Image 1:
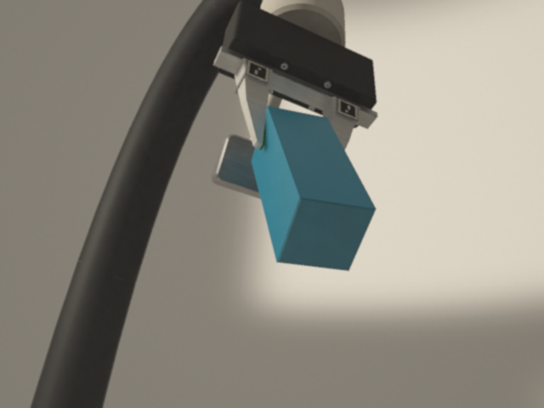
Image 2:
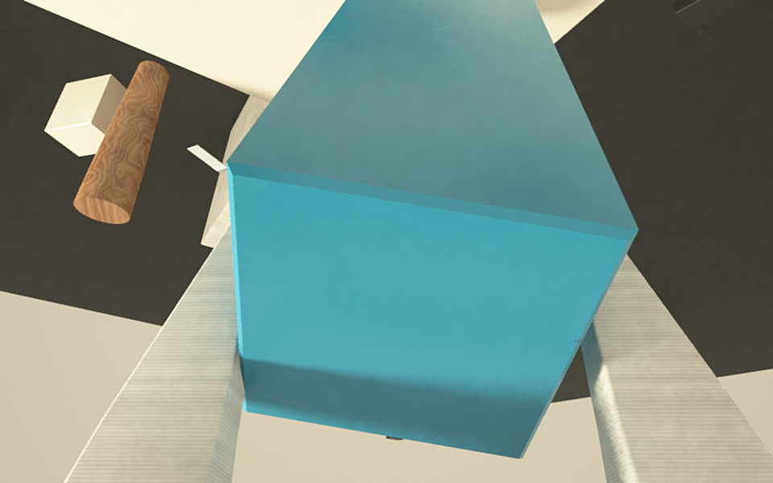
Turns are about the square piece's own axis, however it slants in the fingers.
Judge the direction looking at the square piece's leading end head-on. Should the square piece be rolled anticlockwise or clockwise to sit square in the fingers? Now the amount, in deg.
9° clockwise
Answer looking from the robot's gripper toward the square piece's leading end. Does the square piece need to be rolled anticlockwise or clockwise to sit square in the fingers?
Anticlockwise
